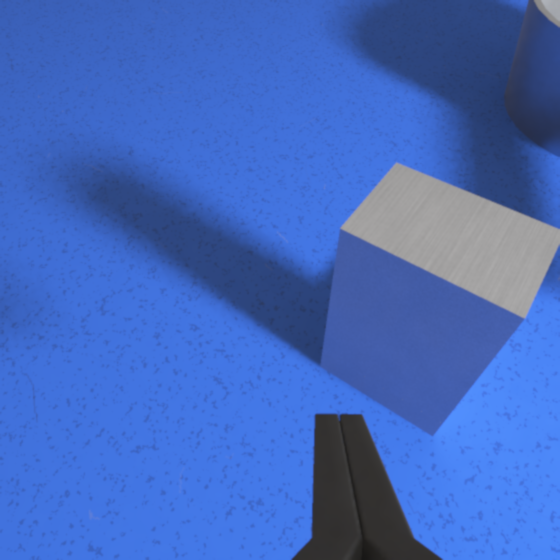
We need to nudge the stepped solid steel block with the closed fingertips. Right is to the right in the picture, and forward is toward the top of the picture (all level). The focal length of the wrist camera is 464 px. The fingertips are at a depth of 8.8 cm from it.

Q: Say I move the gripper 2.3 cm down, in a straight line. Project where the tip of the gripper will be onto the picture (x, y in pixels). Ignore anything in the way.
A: [328, 471]

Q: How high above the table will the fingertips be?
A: 4.6 cm

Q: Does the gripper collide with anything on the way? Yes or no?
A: No
